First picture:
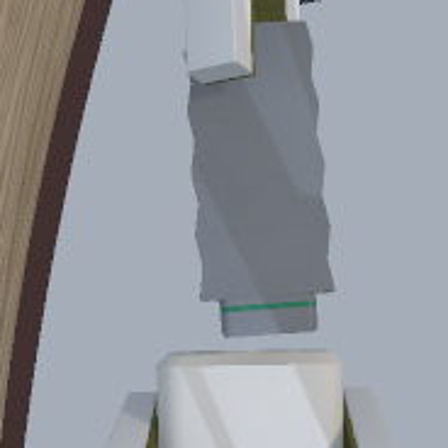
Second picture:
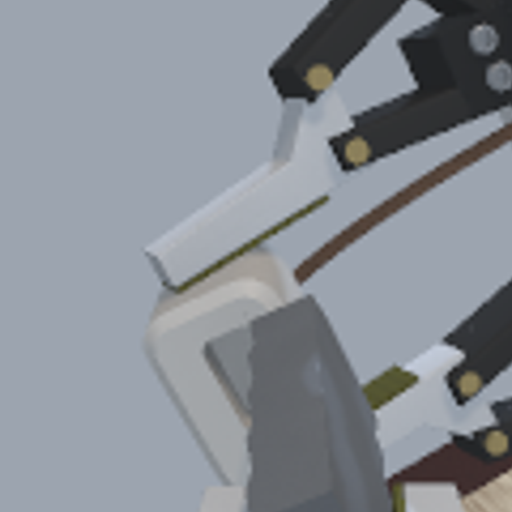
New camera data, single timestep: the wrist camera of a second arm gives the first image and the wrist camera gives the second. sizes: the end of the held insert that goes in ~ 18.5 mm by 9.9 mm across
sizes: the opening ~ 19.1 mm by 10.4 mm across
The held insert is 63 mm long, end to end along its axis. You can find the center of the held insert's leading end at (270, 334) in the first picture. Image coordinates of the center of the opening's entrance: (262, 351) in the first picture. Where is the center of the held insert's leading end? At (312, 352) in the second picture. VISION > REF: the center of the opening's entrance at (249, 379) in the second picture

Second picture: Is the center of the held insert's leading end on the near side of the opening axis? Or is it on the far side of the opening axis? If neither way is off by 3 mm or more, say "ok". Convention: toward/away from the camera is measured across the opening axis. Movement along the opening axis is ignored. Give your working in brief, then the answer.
The second picture: tip at (312, 352), opening at (249, 379)
The first picture: tip at (270, 334), opening at (262, 351)
Let g be the gap along the axis, d the offset away from the second picture's camera, and s the offset to the right in the second picture
s ≈ 10.3 mm
In the second picture it looks -5.9 mm out along the axis: 0.43 g + 0.9 d - 0.05 s = -5.9
In the first picture it looks 3.4 mm out along the axis: 1.0 g + 0.01 d - 0.03 s = 3.4
Solving: g = 3.8 mm, d = -7.8 mm
=> Near side
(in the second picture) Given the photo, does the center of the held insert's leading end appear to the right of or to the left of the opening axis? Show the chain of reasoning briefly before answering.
Tip at (312, 352), opening at (249, 379)
Gap along the axis ≈ 3.8 mm
Pushed straight in, it lands at (313, 343)
Its miss has a component of 60.1 px right
Scale that way ≈ 5.82 px/mm
Offset = 60.1 / 5.82 = 10.3 mm
=> Right
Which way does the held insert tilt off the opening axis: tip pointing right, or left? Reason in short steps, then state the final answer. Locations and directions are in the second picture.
Tip at (312, 352)
30 mm back along its center line: (321, 443)
If it were straight, that would be at (310, 436)
The difference has a component of 10.9 px right
At about 6.93 px/mm, that's 10.9 / 6.93 = 1.6 mm
Its tail end leans asin(1.6 / 30) = 3° that way, so its tip points left
=> Left
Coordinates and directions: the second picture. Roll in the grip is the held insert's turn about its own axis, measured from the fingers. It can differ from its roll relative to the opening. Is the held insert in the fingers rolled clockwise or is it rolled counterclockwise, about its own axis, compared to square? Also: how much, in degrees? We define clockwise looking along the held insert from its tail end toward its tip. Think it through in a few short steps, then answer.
Across its tip, its midline runs from (287, 363) to (338, 341)
Square in the fingers, that would run from (284, 353) to (340, 351)
So it's rolled about 24° counterclockwise
=> 24 degrees counterclockwise
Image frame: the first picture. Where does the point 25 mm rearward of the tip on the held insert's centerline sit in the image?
(260, 207)
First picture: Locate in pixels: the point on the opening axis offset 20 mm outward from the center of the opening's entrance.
(261, 259)
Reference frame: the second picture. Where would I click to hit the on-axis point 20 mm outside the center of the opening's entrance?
(242, 433)
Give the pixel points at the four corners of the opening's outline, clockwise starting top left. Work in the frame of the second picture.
(197, 345), (251, 321), (301, 412), (248, 434)
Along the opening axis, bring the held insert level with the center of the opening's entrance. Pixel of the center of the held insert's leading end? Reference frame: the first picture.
(270, 353)
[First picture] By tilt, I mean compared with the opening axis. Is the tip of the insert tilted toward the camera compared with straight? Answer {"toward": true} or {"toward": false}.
{"toward": false}
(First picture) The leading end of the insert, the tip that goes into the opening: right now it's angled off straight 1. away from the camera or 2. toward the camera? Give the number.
1
